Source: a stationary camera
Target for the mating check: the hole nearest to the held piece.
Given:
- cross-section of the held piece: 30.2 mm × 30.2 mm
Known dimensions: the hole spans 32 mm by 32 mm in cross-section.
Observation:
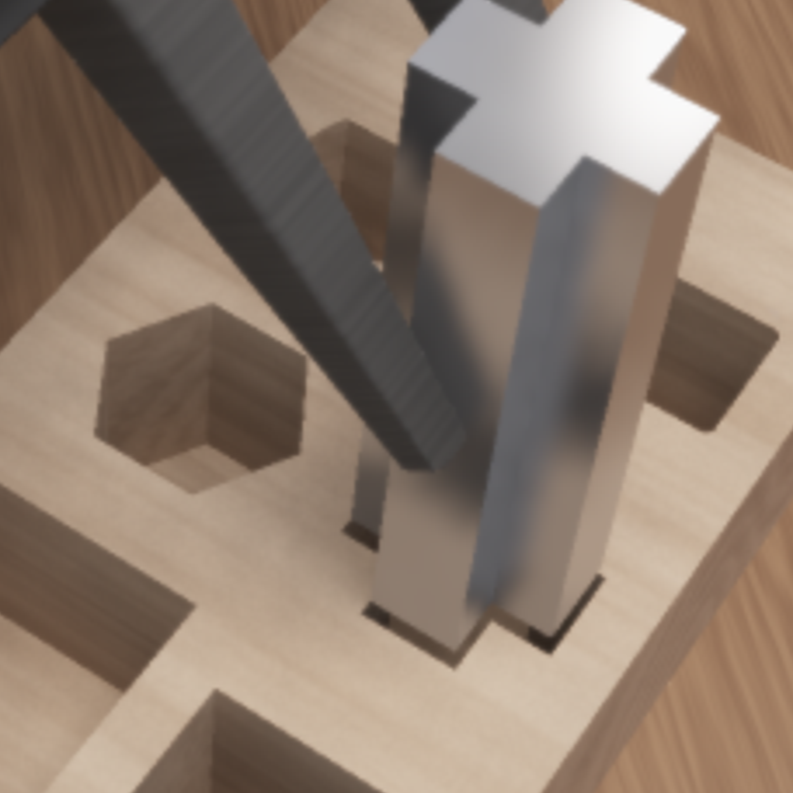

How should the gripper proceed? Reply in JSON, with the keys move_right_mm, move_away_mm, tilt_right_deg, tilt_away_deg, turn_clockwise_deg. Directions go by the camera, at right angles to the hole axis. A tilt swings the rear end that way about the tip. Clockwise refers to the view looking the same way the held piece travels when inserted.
{"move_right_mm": 0.0, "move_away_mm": 0.6, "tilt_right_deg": 0, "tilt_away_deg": 0, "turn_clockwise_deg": 0}
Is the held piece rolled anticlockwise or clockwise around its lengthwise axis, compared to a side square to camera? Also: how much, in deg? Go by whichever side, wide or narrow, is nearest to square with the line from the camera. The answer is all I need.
Clockwise, 22.4°
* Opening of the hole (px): (473, 554)
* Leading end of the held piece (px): (475, 543)
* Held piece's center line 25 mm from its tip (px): (496, 433)
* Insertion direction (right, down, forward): [-0.04, 0.62, 0.79]
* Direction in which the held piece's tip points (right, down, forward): [-0.04, 0.62, 0.78]
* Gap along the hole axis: 3.6 mm
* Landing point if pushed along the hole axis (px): (472, 558)
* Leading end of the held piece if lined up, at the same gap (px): (475, 539)
